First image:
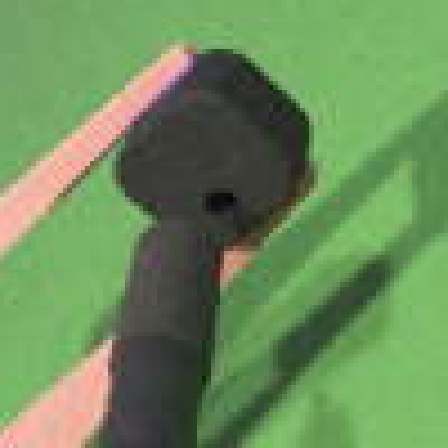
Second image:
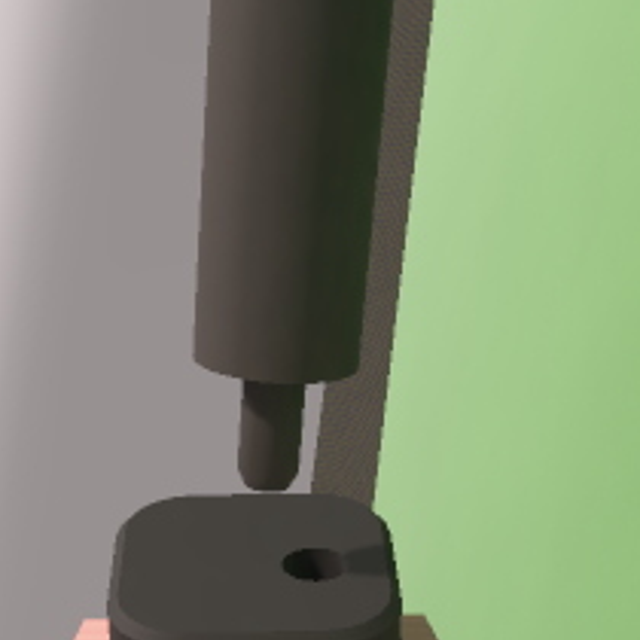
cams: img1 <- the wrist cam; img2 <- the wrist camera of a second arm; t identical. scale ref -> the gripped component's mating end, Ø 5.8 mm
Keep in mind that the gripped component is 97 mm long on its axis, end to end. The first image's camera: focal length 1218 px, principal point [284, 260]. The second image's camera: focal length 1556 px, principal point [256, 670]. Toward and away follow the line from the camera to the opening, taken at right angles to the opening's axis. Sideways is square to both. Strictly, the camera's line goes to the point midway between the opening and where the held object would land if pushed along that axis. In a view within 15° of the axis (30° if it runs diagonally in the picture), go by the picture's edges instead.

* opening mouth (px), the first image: [222, 205]
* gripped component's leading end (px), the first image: [184, 222]
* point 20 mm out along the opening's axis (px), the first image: [197, 266]
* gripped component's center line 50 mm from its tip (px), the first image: [154, 398]
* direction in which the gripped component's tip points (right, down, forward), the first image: [0.01, -0.52, 0.85]
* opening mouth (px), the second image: [315, 564]
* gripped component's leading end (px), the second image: [266, 484]
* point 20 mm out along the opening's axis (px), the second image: [316, 373]
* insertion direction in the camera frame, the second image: [0.01, 0.83, 0.56]
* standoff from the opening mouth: 9.7 mm
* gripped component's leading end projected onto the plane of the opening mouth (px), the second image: [267, 574]
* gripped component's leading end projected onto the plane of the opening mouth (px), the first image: [197, 193]
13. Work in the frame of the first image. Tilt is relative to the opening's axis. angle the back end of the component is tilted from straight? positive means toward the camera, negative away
+6°
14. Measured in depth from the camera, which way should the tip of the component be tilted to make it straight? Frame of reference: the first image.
Toward the camera
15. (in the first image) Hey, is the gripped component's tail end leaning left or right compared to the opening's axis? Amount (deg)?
right, 7°
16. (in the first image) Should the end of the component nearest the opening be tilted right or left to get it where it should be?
right
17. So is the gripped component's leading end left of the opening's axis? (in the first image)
yes
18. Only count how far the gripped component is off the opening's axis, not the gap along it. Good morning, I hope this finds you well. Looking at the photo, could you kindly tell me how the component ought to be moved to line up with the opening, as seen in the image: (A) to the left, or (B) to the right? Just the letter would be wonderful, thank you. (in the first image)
B
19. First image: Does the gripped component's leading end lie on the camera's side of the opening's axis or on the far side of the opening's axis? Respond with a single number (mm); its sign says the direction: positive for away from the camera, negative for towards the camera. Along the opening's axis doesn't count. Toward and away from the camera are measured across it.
-0.1
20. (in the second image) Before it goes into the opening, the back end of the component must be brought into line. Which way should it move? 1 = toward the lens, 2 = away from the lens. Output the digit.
1
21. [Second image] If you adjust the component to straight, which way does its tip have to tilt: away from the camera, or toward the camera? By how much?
Away from the camera, 8 degrees
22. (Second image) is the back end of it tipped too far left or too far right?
right
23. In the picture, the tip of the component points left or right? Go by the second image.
left
